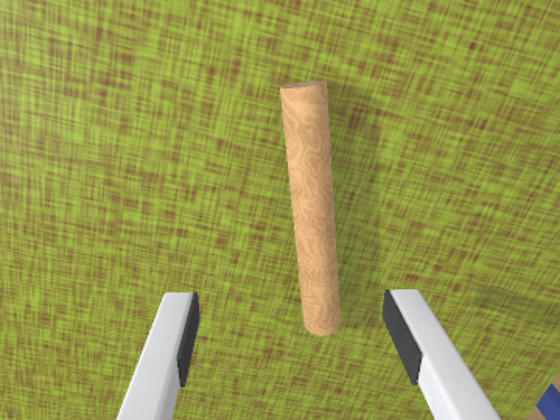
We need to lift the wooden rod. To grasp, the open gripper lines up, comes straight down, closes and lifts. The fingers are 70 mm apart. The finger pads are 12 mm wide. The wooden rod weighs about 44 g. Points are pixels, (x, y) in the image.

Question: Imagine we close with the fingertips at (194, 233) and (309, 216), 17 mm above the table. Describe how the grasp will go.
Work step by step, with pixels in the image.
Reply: Way in: a finger hits the wooden rod at (315, 214).
Answer: A finger hits the wooden rod on the way in.
